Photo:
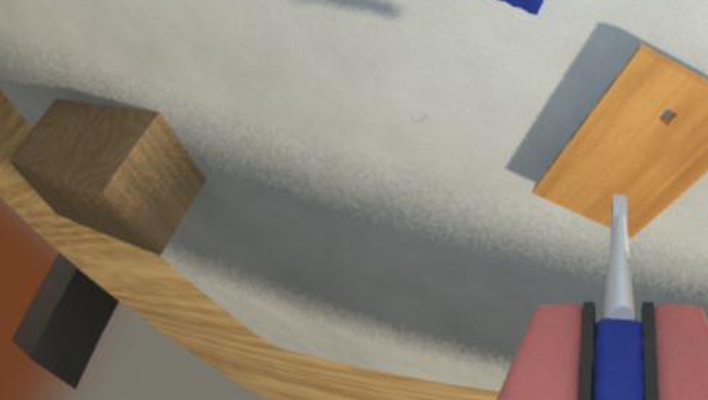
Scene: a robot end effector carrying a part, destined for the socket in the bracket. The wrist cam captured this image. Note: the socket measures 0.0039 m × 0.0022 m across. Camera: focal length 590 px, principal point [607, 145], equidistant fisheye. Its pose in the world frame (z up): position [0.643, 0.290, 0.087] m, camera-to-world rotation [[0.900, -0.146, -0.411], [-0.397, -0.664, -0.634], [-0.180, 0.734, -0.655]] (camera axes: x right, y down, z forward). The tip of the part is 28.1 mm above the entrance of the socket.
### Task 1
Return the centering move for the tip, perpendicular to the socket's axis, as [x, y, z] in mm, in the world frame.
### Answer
[1.0, -9.7, 0.0]
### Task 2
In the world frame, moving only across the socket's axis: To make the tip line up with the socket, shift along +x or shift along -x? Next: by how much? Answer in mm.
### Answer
+x, 1.0 mm
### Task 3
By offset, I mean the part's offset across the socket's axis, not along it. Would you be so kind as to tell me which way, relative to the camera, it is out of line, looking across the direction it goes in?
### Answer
Toward the camera
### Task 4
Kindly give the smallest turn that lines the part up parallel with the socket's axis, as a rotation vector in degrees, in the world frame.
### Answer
[8, -14, 0]
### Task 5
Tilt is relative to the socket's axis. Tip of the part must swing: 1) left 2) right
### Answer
2
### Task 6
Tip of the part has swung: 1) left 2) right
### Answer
1
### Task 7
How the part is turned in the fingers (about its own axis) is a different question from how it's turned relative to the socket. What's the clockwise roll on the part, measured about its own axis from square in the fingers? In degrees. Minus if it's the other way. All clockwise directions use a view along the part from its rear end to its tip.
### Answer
6.6
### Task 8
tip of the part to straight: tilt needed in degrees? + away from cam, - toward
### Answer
-13.9°
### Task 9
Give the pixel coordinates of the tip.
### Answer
[618, 203]
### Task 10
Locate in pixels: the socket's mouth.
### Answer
[666, 117]
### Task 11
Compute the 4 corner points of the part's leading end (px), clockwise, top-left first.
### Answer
[613, 193], [626, 194], [623, 212], [610, 211]
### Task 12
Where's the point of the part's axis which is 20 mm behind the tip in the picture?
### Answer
[618, 304]
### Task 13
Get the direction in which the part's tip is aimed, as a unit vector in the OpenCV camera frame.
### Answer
[0.02, -0.58, 0.82]
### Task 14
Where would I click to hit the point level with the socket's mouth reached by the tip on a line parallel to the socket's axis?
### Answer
[643, 82]
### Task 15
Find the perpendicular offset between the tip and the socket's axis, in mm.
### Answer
9.8 mm
